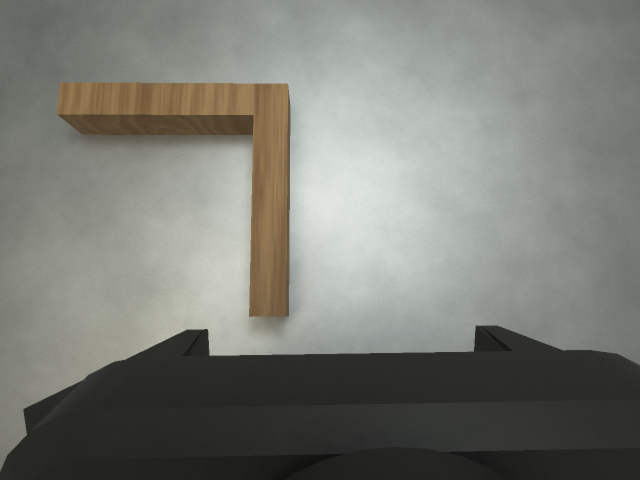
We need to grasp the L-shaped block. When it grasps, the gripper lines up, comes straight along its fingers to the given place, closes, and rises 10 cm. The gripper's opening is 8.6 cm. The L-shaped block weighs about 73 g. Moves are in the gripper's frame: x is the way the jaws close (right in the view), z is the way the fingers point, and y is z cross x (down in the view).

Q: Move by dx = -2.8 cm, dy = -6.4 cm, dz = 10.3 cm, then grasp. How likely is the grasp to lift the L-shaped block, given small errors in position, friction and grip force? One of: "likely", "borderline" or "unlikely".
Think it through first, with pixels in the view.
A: Open fingertips: (194, 152) and (357, 151)
Their height above the table: 3.3 cm
Way in: clear.
Between the pads: nothing. They close 0.4 cm short of it.
Answer: unlikely
